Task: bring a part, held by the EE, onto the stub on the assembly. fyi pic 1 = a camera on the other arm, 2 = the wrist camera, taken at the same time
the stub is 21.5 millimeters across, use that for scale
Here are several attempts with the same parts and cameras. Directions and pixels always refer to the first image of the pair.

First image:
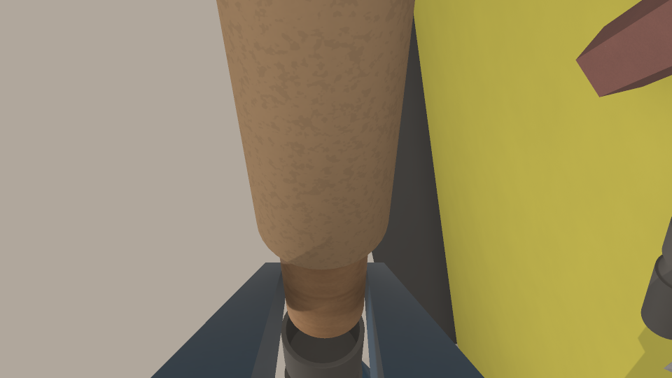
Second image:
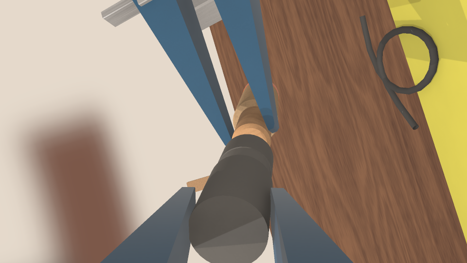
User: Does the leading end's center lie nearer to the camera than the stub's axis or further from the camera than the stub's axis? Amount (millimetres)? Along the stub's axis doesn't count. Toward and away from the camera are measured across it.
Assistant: Further, 2 mm

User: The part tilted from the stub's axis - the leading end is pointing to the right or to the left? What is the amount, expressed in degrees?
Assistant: Right, 1°

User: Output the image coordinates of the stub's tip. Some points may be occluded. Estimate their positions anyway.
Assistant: (325, 305)

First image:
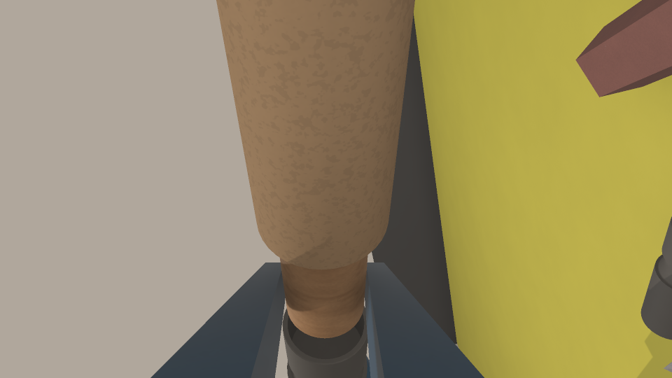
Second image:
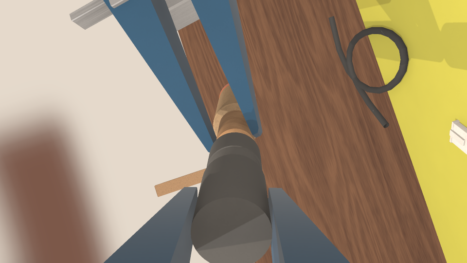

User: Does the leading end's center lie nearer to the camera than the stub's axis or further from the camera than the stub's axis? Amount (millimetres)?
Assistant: 0 mm

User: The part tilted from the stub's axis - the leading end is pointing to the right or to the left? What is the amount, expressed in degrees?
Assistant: 0°

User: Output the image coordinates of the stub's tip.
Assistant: (325, 305)
